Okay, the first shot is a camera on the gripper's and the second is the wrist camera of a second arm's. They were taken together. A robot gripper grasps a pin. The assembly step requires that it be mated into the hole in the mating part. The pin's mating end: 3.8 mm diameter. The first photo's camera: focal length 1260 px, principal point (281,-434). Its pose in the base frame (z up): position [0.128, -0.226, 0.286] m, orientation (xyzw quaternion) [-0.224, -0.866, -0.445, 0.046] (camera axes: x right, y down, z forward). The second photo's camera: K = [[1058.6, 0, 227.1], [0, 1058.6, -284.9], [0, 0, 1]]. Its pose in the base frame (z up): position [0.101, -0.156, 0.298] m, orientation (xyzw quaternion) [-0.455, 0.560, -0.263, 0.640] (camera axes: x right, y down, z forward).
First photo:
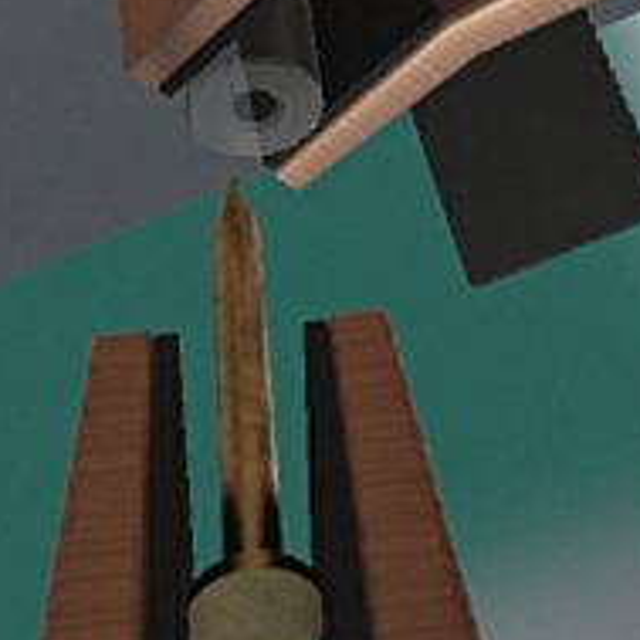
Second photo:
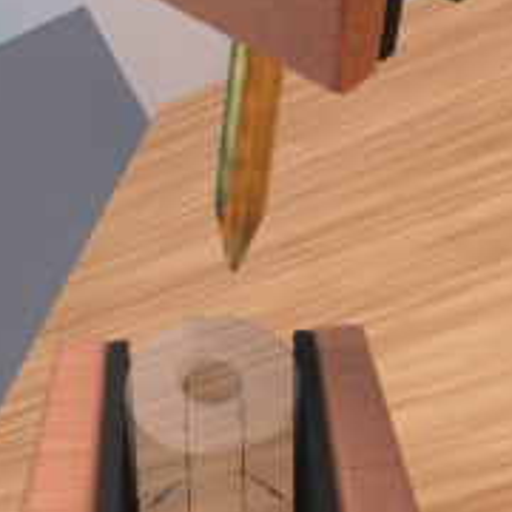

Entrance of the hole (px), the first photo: (254,111)
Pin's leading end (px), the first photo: (232,178)
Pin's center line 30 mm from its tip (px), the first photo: (251,539)
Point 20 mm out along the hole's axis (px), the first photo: (272,326)
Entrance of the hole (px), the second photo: (212,374)
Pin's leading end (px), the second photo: (232,270)
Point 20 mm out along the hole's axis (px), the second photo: (203,117)
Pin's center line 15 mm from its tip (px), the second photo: (254,89)
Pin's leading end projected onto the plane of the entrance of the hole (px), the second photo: (235,356)
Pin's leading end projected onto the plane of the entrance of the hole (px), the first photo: (228,111)
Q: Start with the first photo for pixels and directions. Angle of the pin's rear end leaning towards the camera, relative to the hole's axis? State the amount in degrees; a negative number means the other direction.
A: 9
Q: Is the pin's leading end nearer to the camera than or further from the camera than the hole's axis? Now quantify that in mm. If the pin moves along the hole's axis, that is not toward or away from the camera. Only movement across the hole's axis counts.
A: Nearer, 0.3 mm
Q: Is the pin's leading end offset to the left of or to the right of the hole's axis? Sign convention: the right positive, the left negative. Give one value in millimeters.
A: -2.3
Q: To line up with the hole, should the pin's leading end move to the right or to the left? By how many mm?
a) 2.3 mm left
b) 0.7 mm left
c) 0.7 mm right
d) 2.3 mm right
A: d
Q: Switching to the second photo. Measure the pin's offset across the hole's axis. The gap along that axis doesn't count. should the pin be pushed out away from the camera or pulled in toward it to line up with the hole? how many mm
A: pulled in toward the camera, 1.6 mm
